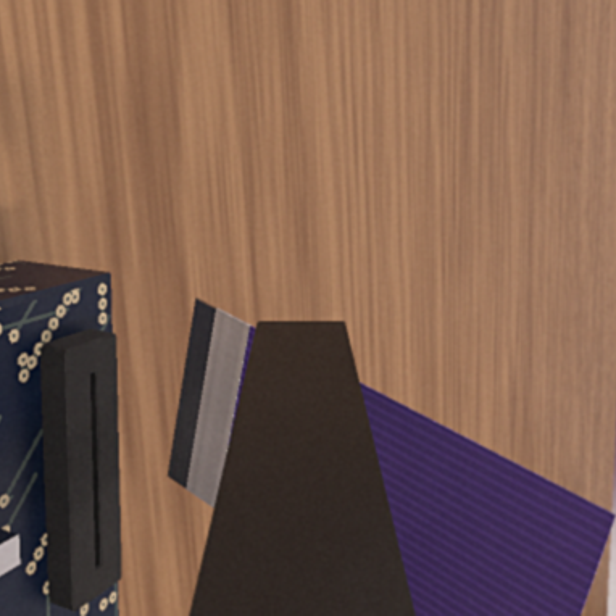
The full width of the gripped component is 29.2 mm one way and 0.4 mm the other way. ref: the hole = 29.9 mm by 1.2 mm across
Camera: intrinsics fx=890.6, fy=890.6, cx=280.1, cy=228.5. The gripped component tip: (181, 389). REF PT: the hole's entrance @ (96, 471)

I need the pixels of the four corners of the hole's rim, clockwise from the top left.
(91, 375), (97, 373), (101, 563), (96, 567)

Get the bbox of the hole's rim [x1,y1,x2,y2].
[91, 373, 101, 567]

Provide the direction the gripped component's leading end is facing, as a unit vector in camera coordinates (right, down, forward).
[-0.77, -0.33, 0.55]

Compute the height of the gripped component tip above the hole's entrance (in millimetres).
11.9 mm

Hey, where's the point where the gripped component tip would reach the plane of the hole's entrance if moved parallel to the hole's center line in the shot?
(117, 376)

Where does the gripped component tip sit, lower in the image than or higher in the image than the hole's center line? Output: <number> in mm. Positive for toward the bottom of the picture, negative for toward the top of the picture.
-14.0

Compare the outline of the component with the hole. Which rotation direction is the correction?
Clockwise

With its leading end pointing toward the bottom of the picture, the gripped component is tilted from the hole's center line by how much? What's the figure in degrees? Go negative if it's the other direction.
-16

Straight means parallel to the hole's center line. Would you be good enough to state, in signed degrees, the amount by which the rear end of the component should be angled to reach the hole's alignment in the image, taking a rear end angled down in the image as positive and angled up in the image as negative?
-16°

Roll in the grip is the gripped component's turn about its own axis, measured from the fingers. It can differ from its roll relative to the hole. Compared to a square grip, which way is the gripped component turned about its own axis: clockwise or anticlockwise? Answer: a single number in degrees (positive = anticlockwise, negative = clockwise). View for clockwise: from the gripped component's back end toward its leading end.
-10
